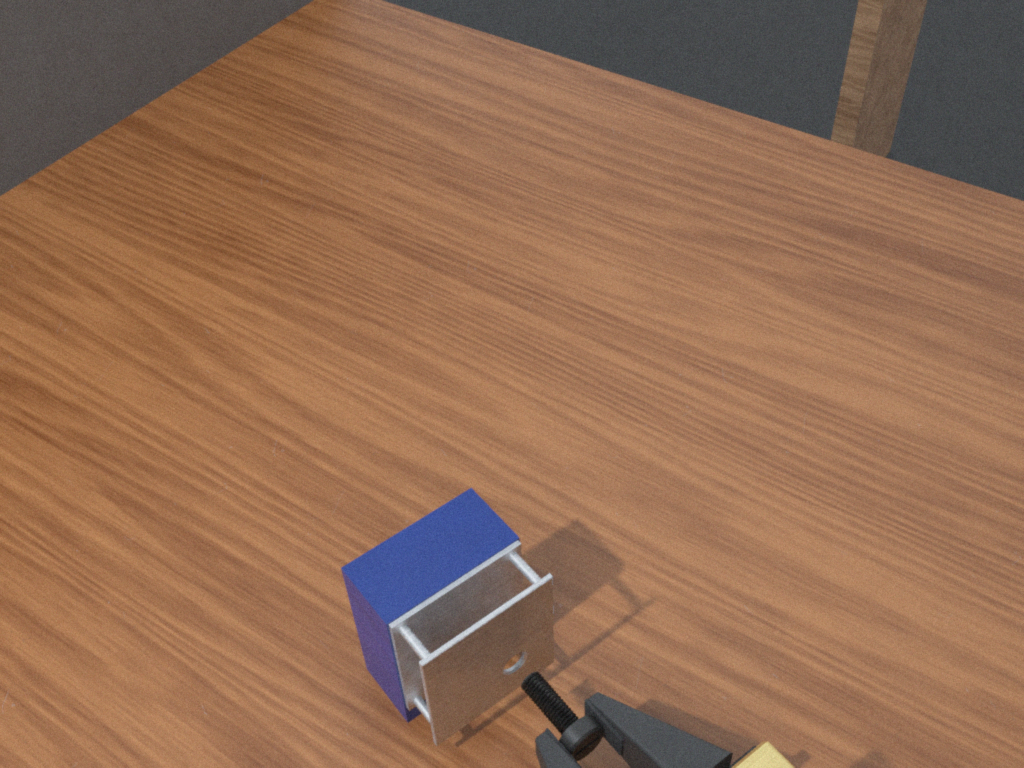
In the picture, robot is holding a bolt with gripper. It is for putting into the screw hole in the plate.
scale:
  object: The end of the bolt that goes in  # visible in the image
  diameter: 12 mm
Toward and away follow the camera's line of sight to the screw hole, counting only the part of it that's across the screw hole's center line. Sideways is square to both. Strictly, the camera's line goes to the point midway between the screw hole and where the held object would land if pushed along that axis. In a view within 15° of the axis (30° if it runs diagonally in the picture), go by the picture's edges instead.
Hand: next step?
It's lined up and straight, so push it straight in.
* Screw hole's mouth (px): (515, 663)
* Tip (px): (529, 679)
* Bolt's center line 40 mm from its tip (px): (581, 739)
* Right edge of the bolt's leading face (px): (538, 671)
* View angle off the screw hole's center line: 66 deg
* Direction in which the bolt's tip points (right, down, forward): [-0.60, -0.56, 0.57]
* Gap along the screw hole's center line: 11.8 mm
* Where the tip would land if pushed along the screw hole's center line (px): (515, 663)
